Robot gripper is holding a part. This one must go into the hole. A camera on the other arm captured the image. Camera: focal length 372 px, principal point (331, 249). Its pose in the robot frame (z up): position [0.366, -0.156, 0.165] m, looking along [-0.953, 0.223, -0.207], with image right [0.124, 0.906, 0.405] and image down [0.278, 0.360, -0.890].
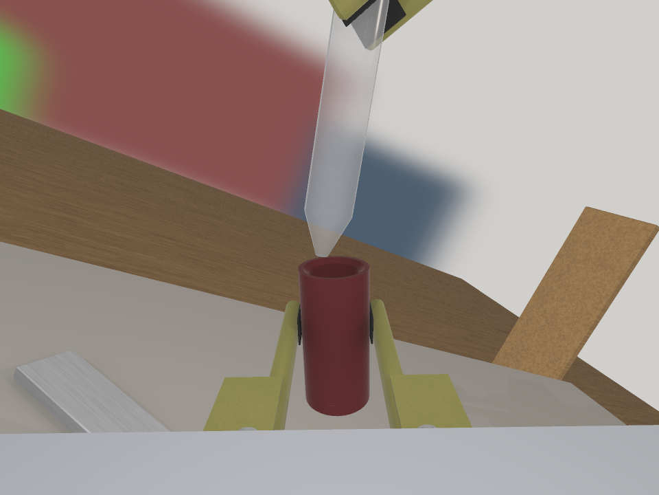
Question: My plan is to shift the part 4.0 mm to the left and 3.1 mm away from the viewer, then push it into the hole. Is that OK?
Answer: No. That move goes the wrong way. Swing the part's rear end 11° to the left and 5° toward the viewer, pivoting on its tip. Move the part 4.0 mm to the right and 3.1 mm away from the viewer. Then push it straight in.
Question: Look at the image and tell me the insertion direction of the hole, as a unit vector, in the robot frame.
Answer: [0.00, 0.44, -0.90]
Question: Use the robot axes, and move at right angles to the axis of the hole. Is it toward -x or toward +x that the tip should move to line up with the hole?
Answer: -x
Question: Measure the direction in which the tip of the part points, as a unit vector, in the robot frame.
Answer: [0.06, 0.25, -0.97]
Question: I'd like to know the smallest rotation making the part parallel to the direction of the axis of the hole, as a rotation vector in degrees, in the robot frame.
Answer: [11, 3, 2]
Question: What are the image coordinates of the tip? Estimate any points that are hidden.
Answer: (321, 255)
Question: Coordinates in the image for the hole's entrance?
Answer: (333, 266)
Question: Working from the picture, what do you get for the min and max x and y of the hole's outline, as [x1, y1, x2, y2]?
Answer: [307, 258, 359, 275]
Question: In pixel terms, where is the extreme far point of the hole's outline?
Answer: (333, 258)
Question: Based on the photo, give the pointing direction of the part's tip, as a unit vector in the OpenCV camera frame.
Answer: [-0.16, 0.97, 0.19]
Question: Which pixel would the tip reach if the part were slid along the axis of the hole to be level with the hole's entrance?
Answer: (322, 270)
